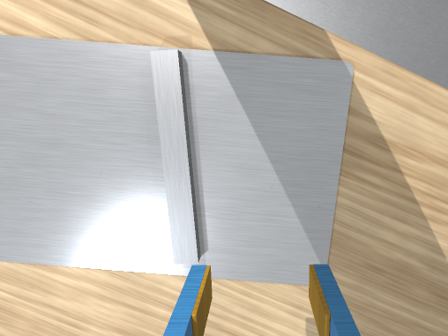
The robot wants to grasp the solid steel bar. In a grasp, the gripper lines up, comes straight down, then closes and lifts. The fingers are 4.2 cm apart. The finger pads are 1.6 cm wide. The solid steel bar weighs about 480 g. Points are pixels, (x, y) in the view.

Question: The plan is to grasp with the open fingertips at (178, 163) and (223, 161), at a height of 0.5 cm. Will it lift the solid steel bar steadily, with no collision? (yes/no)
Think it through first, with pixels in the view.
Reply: Way in: a finger hits the solid steel bar at (176, 172).
Answer: no
